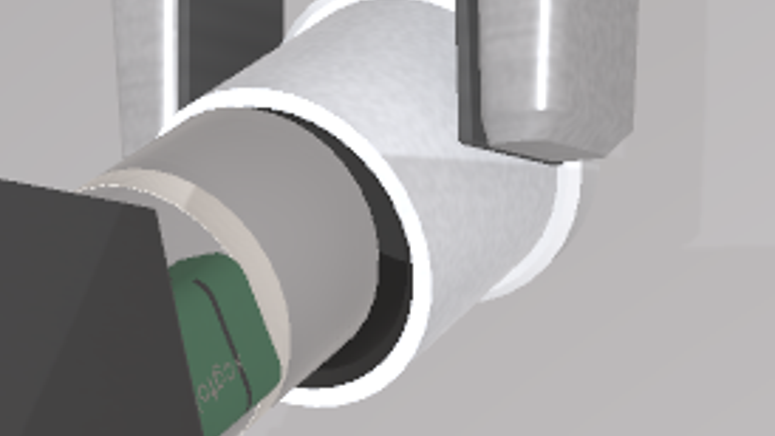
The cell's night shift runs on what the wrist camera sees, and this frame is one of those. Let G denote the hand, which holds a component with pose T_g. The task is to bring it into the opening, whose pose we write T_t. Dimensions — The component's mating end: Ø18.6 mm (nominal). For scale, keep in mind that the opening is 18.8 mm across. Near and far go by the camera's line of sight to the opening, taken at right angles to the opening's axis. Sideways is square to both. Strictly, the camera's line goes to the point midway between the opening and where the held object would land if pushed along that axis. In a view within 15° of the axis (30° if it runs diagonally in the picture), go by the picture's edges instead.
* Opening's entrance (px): (279, 248)
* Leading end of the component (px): (263, 230)
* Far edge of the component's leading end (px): (186, 290)
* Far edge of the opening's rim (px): (196, 310)
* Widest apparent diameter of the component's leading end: 260 px
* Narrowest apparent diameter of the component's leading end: 200 px
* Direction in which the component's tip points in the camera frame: [0.56, -0.21, 0.80]
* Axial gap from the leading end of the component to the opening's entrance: 1.9 mm
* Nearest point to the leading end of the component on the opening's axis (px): (265, 258)
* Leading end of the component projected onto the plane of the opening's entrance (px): (277, 220)
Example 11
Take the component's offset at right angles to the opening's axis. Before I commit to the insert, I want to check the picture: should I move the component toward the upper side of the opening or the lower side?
Move it toward the lower side in the picture.
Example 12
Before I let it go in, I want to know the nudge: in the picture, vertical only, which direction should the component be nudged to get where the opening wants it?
Down
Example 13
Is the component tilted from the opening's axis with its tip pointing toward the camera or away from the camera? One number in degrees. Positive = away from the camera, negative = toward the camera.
0
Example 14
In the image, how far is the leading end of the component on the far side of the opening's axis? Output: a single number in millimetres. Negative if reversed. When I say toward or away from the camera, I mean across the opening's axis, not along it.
-1.3
